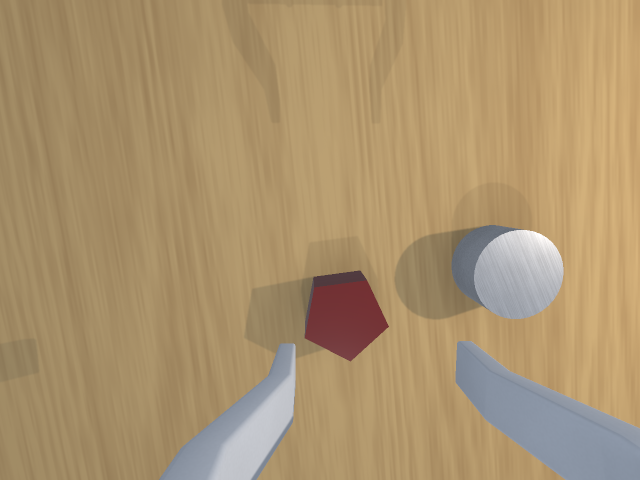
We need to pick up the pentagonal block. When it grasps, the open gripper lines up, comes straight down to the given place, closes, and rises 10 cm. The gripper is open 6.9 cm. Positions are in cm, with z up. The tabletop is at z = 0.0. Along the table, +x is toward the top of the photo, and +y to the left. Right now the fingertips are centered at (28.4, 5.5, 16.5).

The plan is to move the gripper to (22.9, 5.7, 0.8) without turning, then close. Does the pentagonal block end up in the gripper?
No.
